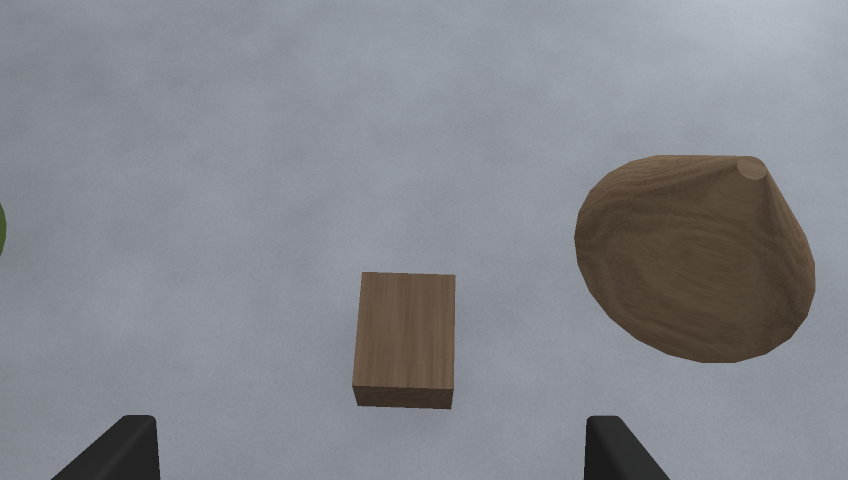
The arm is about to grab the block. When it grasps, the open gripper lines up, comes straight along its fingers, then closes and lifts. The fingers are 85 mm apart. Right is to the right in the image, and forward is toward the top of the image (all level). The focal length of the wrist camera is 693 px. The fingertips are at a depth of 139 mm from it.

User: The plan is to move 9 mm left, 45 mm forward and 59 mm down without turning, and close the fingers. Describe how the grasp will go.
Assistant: It's held firmly, and lifts cleanly.

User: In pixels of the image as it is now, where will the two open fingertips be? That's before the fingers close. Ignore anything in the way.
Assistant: (221, 351) and (499, 351)
